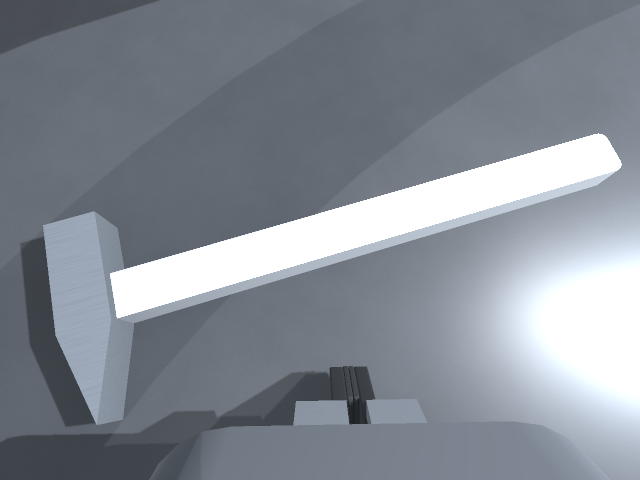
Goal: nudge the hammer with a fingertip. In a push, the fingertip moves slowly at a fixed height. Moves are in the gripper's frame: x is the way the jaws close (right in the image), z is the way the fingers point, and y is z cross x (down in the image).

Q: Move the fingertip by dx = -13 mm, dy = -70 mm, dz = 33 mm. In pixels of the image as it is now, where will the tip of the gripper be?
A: (313, 204)

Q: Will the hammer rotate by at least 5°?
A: Yes.

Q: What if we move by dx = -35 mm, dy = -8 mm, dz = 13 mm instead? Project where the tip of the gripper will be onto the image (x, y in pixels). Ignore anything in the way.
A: (264, 356)
